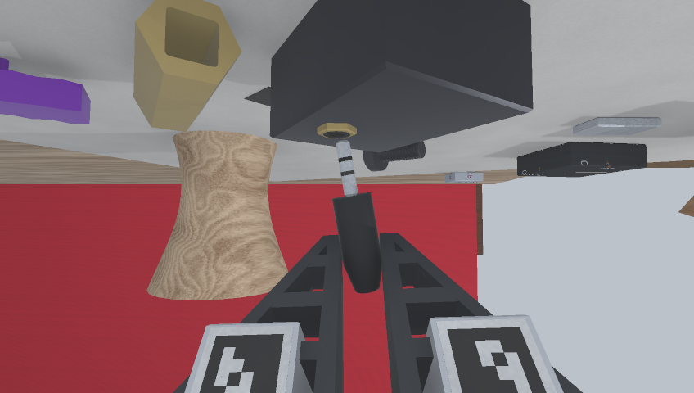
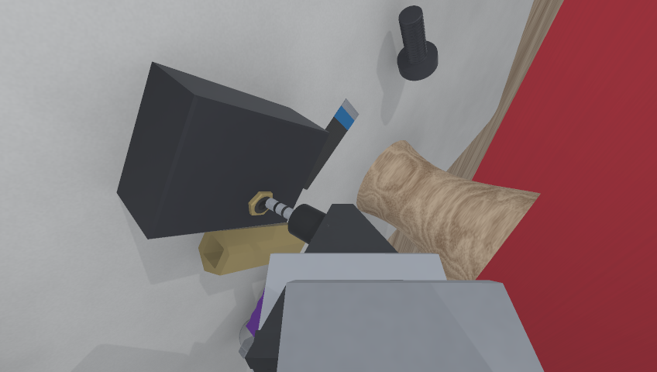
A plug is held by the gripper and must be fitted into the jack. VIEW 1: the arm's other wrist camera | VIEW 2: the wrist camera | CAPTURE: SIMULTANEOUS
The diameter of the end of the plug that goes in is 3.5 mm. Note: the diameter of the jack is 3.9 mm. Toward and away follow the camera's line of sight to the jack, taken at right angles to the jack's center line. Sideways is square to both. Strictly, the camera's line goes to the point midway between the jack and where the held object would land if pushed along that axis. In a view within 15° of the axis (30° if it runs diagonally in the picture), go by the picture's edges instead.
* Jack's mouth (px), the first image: x=336, y=134
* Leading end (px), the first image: x=342, y=140
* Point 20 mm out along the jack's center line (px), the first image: x=336, y=215
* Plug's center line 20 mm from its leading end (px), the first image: x=355, y=218
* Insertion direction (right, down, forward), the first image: [0.01, -1.00, 0.05]
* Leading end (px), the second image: x=268, y=202
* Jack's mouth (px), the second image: x=263, y=205
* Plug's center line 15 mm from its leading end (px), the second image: x=302, y=220
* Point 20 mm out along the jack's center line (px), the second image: x=303, y=242
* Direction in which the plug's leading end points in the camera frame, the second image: [-0.77, -0.34, 0.54]
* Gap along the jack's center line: 1.2 mm
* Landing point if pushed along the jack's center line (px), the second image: x=266, y=200
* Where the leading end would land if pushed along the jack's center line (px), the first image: x=342, y=136
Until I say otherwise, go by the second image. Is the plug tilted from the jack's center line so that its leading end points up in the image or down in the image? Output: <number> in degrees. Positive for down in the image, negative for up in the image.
10
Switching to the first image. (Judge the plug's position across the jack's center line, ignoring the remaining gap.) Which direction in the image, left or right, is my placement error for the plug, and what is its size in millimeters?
Right, 1.4 mm
